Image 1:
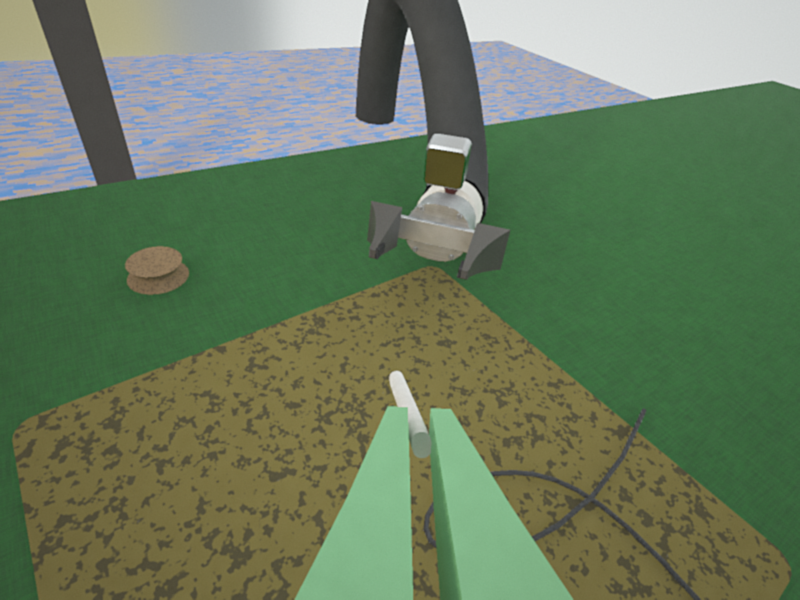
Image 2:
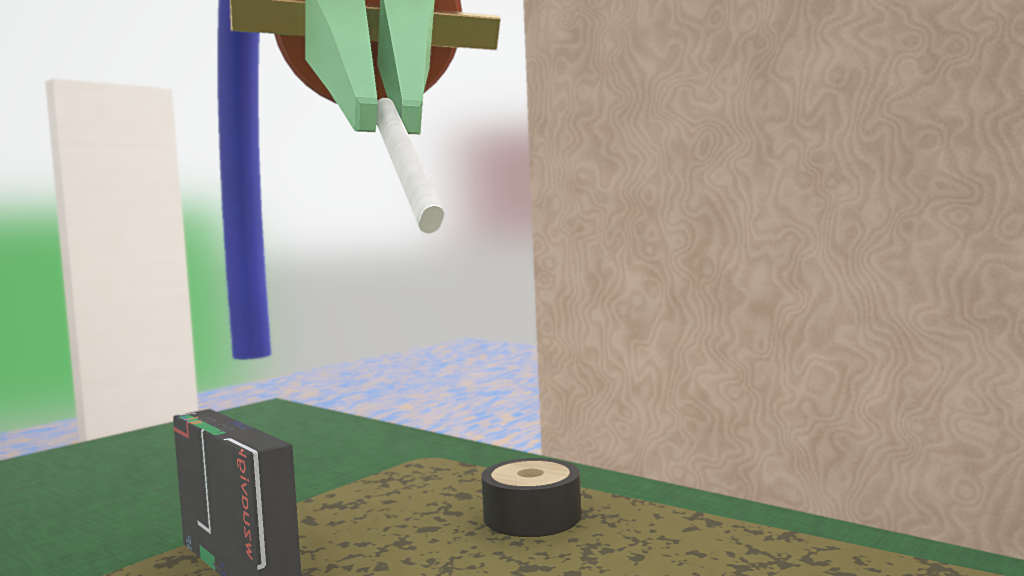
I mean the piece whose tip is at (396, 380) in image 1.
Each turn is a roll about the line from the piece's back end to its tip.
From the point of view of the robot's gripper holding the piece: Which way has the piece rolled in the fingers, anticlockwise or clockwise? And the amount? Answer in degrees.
anticlockwise, 13°
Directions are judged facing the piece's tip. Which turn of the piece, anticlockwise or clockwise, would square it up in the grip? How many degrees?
anticlockwise, 13°
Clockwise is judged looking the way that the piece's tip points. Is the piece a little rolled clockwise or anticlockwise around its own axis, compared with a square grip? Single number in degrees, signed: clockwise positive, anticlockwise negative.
-13
